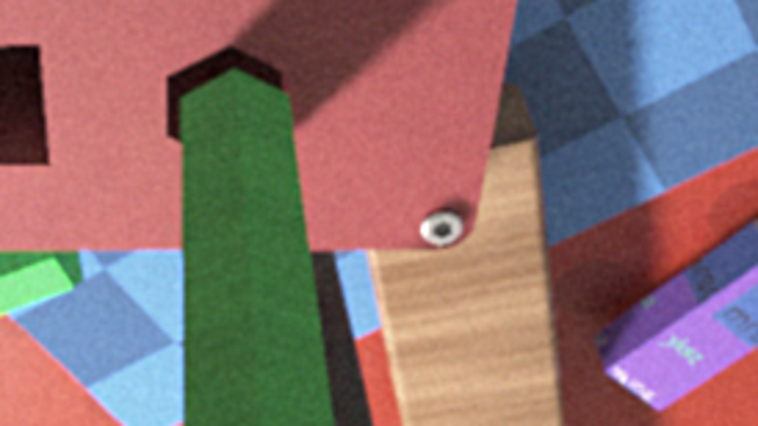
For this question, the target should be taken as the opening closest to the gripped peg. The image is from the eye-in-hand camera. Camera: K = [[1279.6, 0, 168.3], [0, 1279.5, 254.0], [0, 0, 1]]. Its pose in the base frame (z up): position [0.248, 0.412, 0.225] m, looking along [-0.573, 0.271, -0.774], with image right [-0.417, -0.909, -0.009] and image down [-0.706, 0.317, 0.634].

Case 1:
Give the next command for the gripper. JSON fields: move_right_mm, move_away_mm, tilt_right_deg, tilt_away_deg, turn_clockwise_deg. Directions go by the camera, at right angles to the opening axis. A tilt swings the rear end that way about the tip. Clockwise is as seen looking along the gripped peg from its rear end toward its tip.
{"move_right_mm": -0.9, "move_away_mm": -1.6, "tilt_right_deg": 0, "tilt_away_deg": 1, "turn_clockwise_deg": 2}
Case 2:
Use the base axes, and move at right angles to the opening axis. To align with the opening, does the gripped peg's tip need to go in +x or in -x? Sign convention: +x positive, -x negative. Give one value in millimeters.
1.8
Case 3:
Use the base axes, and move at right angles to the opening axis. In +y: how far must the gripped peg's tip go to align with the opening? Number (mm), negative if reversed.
0.3
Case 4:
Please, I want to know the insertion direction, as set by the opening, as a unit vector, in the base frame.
[0.00, 0.00, -1.00]
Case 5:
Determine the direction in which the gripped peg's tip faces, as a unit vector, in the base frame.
[-0.01, 0.01, -1.00]
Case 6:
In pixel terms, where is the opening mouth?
(228, 106)
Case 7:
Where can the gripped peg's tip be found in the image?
(234, 123)
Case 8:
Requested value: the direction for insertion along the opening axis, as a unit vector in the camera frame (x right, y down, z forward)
[0.01, -0.63, 0.77]
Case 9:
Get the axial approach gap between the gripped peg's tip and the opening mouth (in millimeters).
2.1 mm
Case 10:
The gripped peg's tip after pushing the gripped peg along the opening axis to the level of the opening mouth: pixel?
(234, 115)
